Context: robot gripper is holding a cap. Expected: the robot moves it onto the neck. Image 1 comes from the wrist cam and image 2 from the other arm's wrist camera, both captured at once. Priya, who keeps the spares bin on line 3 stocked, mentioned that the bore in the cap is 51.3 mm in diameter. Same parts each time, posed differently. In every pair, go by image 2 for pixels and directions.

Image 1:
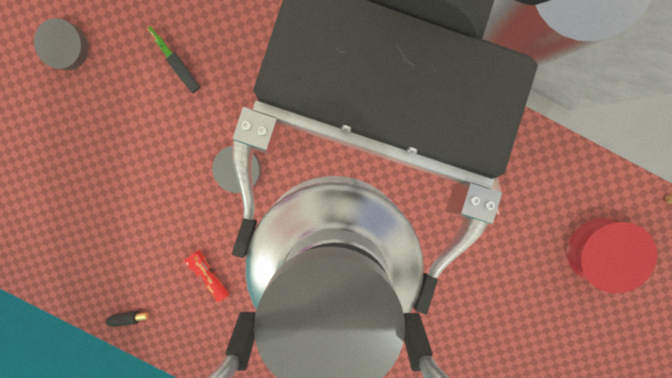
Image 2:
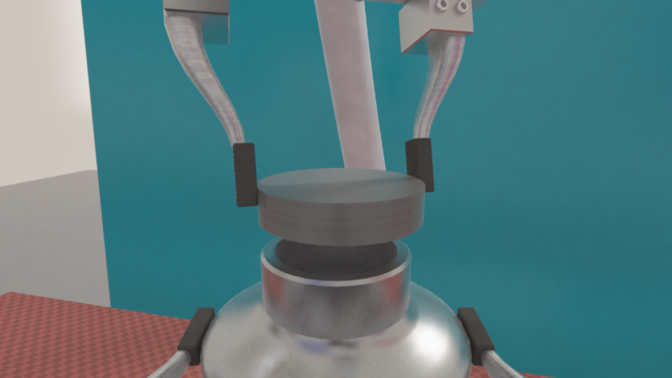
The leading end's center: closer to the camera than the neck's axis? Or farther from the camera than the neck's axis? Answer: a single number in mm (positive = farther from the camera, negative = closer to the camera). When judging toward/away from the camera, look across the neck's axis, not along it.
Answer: 2.2
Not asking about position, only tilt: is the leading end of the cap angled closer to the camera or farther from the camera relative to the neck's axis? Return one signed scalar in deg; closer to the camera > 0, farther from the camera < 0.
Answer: 0.0
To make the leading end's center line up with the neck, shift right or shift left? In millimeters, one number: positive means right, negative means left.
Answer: -1.6
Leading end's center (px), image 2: (340, 215)
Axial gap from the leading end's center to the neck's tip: 10.4 mm

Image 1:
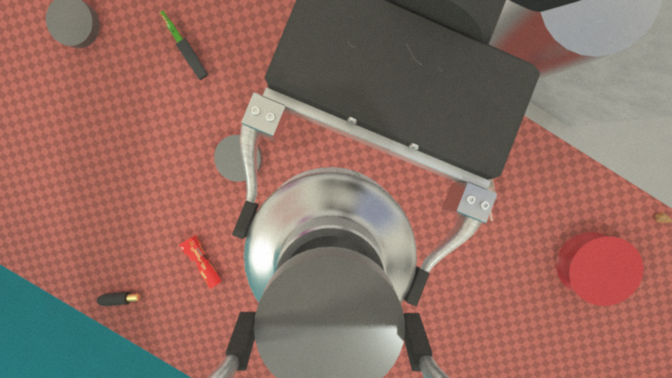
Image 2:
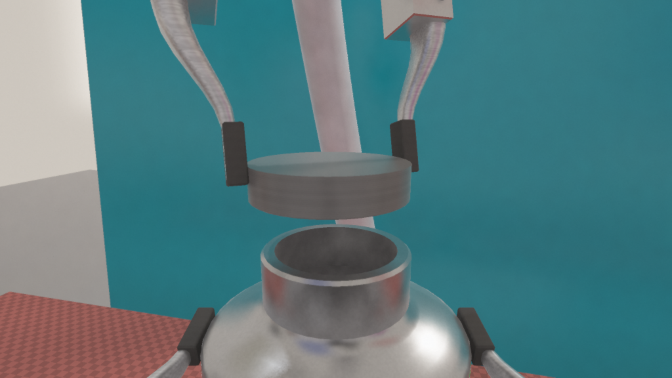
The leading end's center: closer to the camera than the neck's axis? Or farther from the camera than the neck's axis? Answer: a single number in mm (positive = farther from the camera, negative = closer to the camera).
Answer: 5.9
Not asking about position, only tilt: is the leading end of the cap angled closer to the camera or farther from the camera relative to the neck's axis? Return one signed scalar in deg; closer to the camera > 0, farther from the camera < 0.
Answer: 0.0
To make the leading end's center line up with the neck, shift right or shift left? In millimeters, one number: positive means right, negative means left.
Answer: 2.2
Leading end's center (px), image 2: (329, 195)
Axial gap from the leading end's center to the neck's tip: 16.7 mm

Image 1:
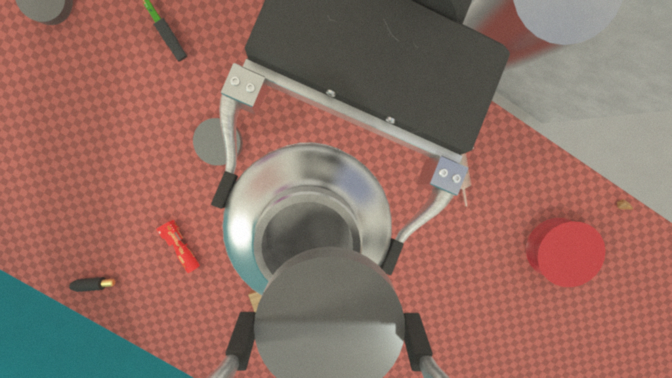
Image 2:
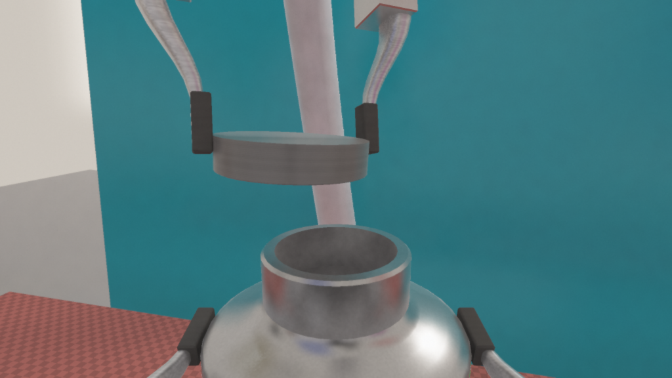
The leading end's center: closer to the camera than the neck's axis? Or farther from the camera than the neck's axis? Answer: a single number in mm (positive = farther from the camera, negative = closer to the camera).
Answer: 15.7
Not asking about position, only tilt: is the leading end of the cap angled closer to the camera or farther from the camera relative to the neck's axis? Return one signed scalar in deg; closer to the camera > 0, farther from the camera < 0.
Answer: 0.3
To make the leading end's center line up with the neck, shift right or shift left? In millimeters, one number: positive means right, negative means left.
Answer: 15.1
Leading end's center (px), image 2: (292, 169)
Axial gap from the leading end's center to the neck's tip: 24.3 mm

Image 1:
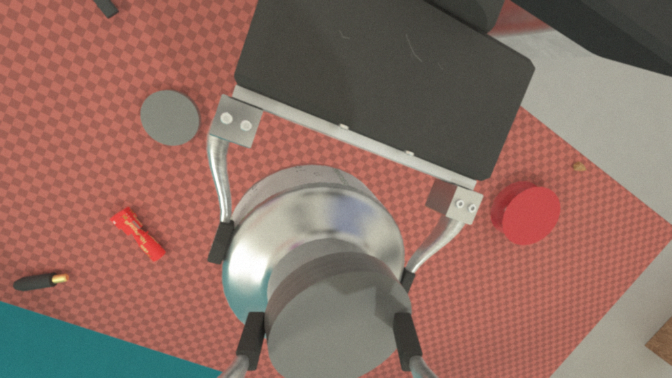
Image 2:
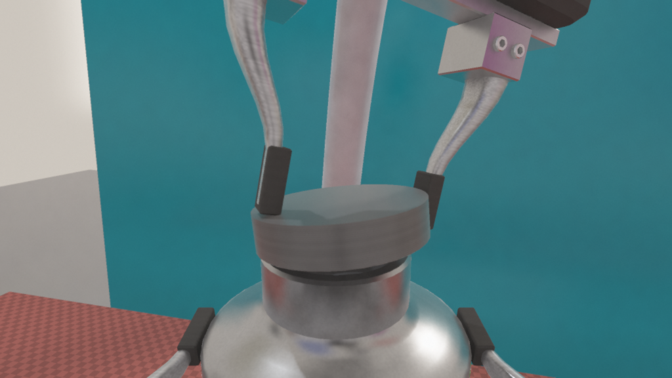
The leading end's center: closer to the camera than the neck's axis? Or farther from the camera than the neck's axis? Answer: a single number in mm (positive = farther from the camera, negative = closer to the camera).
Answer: -5.7
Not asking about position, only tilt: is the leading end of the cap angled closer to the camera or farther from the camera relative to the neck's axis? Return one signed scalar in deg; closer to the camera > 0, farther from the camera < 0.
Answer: 2.9
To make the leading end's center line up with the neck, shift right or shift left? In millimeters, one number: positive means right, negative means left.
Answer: -2.2
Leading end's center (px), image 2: (342, 236)
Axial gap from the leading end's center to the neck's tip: 5.9 mm

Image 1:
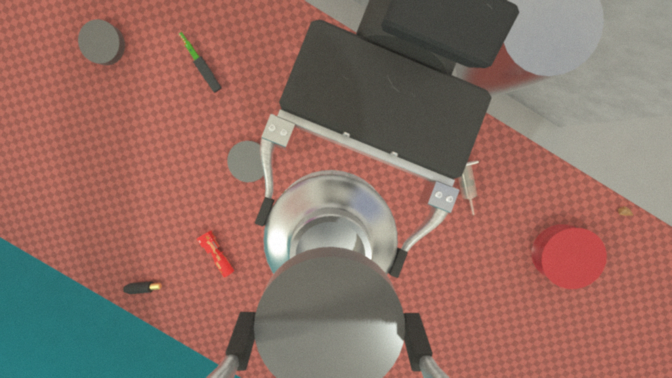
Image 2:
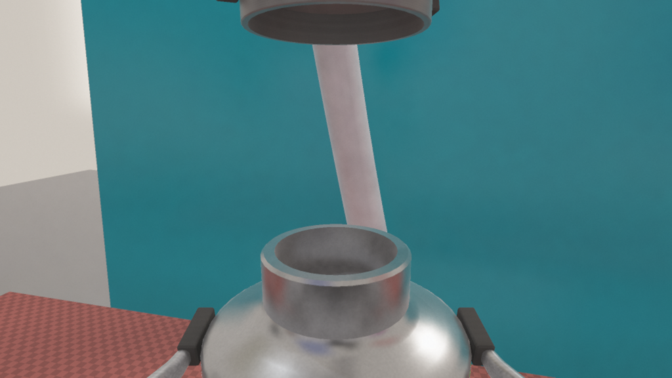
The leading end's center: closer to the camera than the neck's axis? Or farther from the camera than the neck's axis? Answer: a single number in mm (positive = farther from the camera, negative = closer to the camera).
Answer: 0.0
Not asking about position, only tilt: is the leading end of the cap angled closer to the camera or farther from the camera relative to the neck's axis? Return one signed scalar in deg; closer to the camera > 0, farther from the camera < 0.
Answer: 0.0
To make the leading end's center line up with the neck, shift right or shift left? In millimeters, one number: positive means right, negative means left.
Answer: 0.0
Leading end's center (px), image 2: (335, 29)
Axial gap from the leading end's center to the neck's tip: 69.4 mm
